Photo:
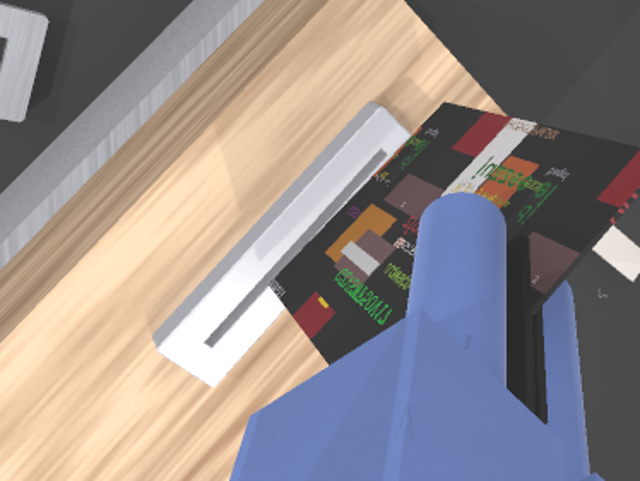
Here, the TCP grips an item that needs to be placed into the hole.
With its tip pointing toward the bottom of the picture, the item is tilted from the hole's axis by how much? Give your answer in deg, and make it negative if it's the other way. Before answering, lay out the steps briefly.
Tip at (359, 191)
50 mm back along its center line: (444, 242)
If it were straight, that would be at (463, 269)
The difference has a component of 29.8 px toward the top of the picture
At about 5.53 px/mm, that's 29.8 / 5.53 = 5.4 mm
Its back end leans asin(5.4 / 50) = 6° that way, so its tip points toward the bottom of the picture
Answer: 6
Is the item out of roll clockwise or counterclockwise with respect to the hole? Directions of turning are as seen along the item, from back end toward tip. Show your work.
Across its tip, its midline runs from (274, 280) to (440, 107)
Matched to the hole, that would run from (277, 283) to (437, 104)
So it's rolled about 2° clockwise
Answer: clockwise
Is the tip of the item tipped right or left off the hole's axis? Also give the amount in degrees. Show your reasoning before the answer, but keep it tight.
Tip at (359, 191)
50 mm back along its center line: (444, 242)
If it were straight, that would be at (463, 269)
The difference has a component of 17.4 px left
At about 5.47 px/mm, that's 17.4 / 5.47 = 3.2 mm
Its back end leans asin(3.2 / 50) = 4° that way, so its tip points right
Answer: right, 4°
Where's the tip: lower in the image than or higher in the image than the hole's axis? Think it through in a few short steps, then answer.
Tip at (359, 191), hole at (298, 246)
Gap along the axis ≈ 4.6 mm
Pushed straight in, it lands at (352, 186)
Its miss has a component of 50.6 px toward the top of the picture
Scale that way ≈ 4.35 px/mm
Offset = 50.6 / 4.35 = 11.6 mm
Answer: higher
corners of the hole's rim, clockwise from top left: (381, 149), (387, 155), (212, 347), (204, 342)
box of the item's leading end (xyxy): [272, 105, 442, 281]
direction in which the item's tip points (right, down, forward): [-0.44, -0.15, 0.88]
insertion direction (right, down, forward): [-0.50, -0.25, 0.83]
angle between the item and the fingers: 32°
